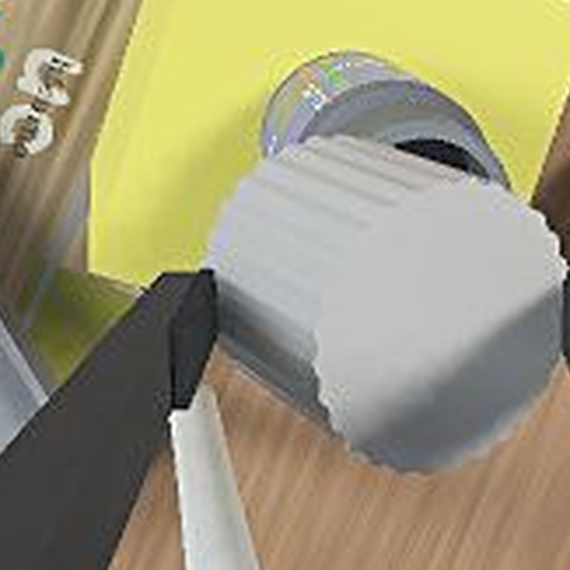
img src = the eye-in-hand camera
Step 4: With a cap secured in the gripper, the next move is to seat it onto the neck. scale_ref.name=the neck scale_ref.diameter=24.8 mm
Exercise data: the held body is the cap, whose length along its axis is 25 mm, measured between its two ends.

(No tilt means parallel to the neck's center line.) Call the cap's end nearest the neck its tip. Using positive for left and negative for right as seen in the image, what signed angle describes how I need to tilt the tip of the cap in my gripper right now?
-20°
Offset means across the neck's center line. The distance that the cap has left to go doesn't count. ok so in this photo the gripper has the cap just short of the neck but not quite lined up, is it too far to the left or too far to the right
too far to the left
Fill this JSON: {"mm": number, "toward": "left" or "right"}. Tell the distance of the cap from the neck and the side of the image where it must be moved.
{"mm": 16.9, "toward": "right"}
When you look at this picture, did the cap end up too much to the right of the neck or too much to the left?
left
